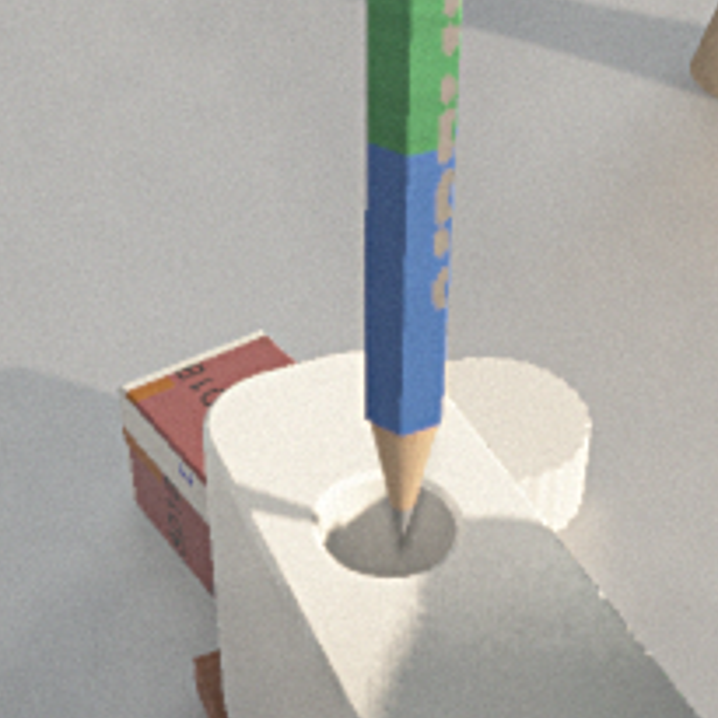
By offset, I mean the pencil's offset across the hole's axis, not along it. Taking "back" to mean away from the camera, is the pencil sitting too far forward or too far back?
too far forward

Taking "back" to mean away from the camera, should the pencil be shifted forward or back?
back

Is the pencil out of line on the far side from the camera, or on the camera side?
On the camera side, 2.4 mm.

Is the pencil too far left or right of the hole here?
right

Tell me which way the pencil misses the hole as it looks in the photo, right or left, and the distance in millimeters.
Right, 1.3 millimeters
